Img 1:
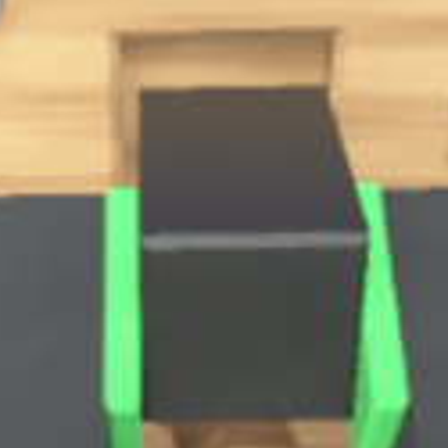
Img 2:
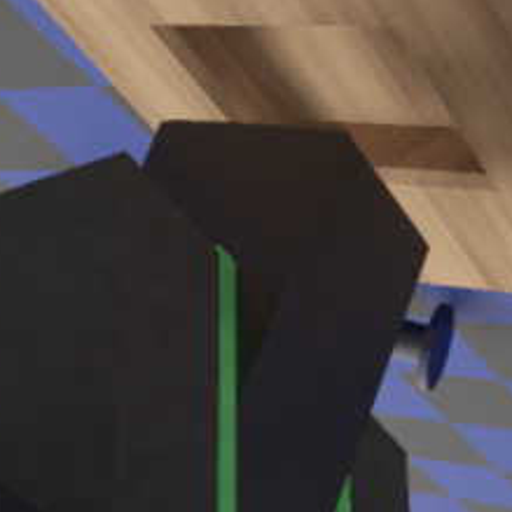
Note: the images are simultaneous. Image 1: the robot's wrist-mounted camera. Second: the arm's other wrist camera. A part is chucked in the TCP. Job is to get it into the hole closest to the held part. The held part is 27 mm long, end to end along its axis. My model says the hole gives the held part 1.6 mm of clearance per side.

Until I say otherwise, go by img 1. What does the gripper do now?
It's lined up and straight, so slide it straight in.
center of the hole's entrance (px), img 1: (224, 139)
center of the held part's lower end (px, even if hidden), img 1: (228, 168)
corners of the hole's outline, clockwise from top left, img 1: (118, 41), (336, 36), (322, 229), (122, 232)
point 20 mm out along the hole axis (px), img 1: (238, 246)
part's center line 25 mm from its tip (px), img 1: (249, 322)
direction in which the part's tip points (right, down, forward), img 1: [0.03, -0.55, 0.83]
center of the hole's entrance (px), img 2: (326, 109)
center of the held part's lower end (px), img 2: (300, 177)
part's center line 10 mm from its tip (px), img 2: (253, 297)
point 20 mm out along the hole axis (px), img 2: (232, 349)
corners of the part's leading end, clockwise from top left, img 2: (175, 119), (344, 127), (422, 235), (263, 220)
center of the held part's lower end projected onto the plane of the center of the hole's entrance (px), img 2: (327, 109)
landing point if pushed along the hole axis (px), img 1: (224, 139)
